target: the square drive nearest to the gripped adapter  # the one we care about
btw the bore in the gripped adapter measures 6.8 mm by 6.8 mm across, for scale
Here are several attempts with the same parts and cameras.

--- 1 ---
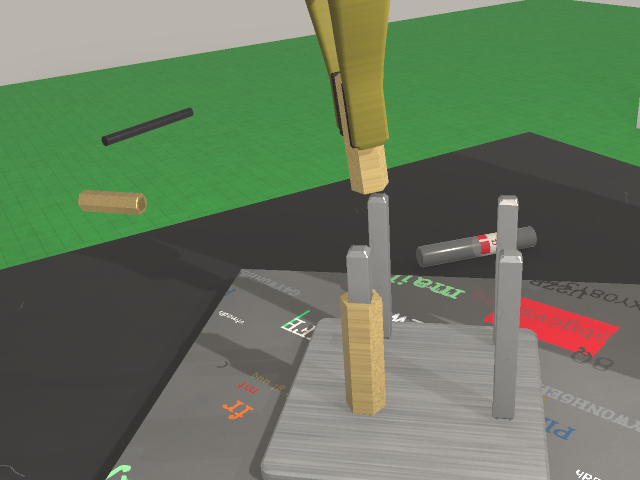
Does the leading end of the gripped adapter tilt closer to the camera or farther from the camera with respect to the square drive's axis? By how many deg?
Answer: farther, 3°
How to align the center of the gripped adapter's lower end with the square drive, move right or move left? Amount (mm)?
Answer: right, 2.4 mm
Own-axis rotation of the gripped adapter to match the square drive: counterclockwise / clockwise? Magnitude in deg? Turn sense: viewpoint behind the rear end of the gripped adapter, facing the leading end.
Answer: clockwise, 20°
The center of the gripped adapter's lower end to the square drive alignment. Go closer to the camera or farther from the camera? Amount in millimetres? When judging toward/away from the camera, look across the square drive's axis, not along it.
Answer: closer, 1.7 mm
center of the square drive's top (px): (377, 195)

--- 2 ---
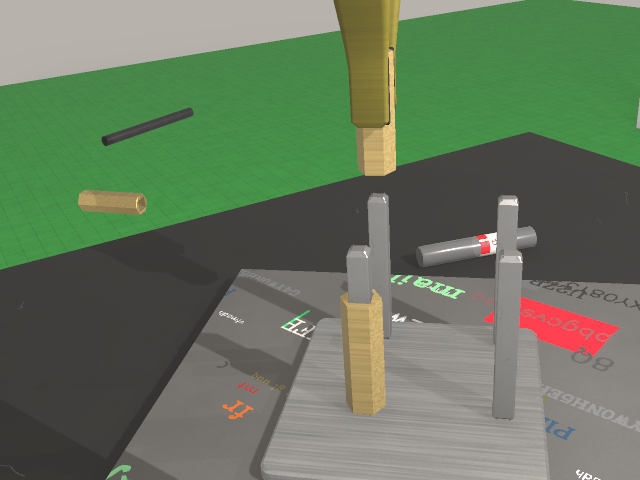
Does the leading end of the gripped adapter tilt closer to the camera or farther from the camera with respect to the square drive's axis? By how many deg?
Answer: 0°
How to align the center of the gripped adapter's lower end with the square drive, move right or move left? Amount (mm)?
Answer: 0.0 mm
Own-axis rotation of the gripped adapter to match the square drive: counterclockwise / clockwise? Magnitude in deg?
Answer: 0°
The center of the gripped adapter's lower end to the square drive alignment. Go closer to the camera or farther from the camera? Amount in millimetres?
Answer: 0.0 mm
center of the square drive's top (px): (377, 195)

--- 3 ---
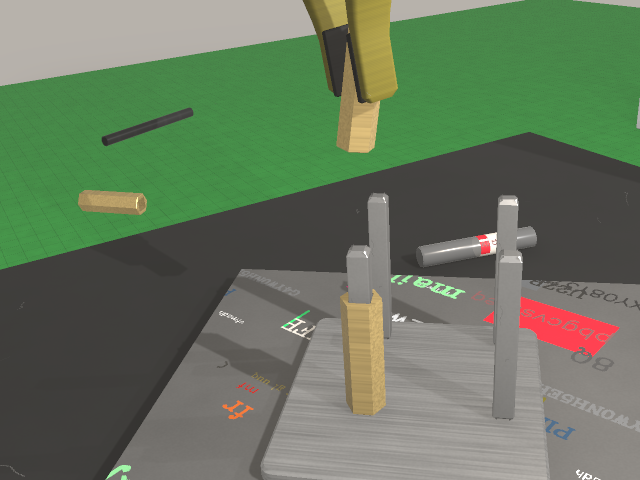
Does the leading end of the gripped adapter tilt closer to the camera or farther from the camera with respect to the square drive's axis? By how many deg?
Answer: 0°
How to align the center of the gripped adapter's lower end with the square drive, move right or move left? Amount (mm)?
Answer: right, 6.8 mm
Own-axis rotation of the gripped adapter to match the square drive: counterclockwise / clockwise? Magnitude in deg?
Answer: clockwise, 19°
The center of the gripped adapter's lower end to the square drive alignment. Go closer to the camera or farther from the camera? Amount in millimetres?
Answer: closer, 0.9 mm
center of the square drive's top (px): (377, 195)

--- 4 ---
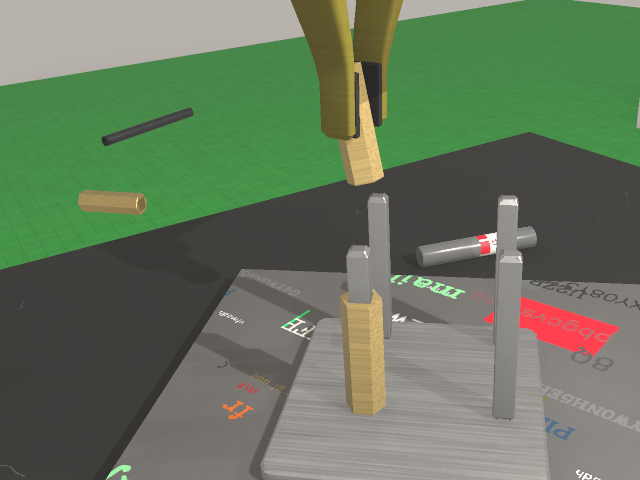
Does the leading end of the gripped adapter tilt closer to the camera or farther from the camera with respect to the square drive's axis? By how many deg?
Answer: closer, 7°
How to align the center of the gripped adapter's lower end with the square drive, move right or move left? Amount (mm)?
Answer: right, 3.9 mm
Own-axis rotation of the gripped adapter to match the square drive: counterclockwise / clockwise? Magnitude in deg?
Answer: clockwise, 5°
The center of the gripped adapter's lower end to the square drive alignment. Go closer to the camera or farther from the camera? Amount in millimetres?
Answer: closer, 5.3 mm
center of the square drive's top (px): (377, 195)

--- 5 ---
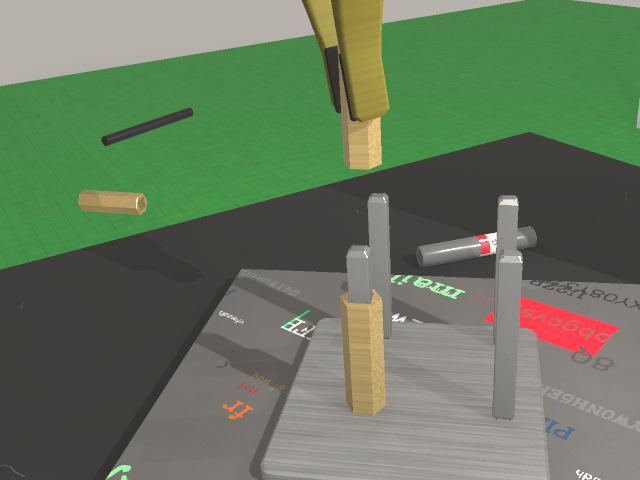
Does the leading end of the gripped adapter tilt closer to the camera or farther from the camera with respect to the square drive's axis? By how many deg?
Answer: 0°
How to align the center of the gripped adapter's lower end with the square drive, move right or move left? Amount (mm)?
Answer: right, 4.6 mm
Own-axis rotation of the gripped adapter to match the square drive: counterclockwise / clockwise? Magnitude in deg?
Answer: counterclockwise, 1°
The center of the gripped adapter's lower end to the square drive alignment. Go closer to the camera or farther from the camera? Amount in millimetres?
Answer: closer, 0.8 mm
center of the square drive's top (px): (377, 195)

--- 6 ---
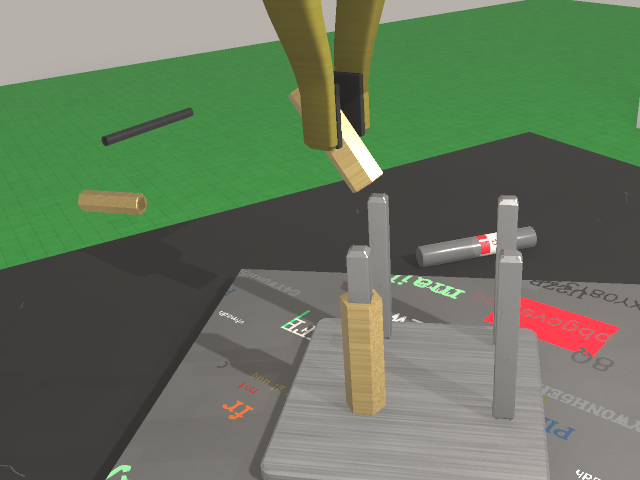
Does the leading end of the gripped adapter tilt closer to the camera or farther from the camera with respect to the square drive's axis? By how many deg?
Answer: closer, 16°
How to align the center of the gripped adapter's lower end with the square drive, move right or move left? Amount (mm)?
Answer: right, 3.1 mm
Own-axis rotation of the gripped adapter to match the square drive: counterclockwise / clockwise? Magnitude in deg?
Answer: 0°
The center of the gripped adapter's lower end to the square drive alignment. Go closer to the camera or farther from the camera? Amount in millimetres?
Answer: closer, 2.2 mm
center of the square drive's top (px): (377, 195)

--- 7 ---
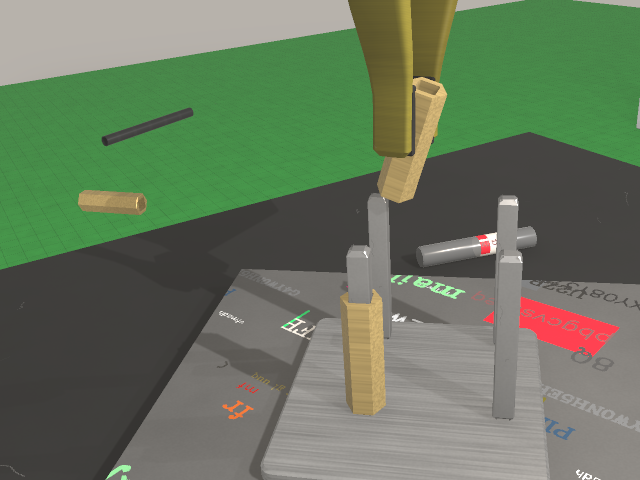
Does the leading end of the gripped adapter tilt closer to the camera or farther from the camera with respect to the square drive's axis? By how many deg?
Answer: farther, 14°
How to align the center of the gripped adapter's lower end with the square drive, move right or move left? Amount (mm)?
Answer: left, 5.6 mm
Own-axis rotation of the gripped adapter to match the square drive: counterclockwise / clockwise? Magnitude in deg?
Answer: counterclockwise, 9°
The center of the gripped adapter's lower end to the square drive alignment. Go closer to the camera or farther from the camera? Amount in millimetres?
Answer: farther, 3.4 mm
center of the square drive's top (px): (377, 195)

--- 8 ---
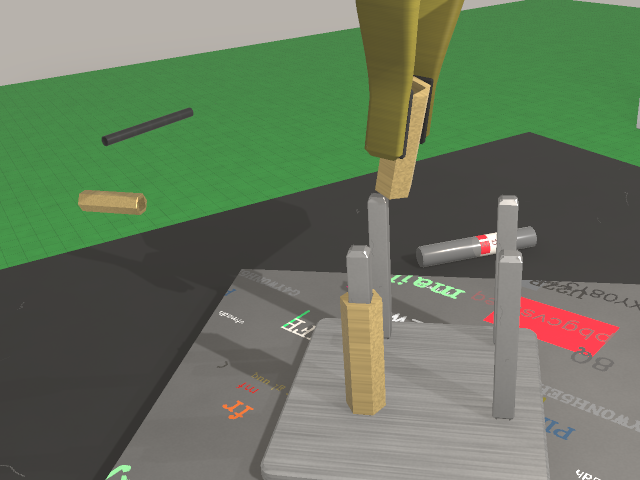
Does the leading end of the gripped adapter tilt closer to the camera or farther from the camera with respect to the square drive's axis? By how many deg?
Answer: farther, 18°
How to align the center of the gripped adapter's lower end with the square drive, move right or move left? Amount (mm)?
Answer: left, 5.1 mm
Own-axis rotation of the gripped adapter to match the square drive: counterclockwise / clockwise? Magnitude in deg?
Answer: counterclockwise, 33°
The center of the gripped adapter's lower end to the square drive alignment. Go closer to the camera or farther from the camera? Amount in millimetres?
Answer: farther, 0.3 mm
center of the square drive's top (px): (377, 195)
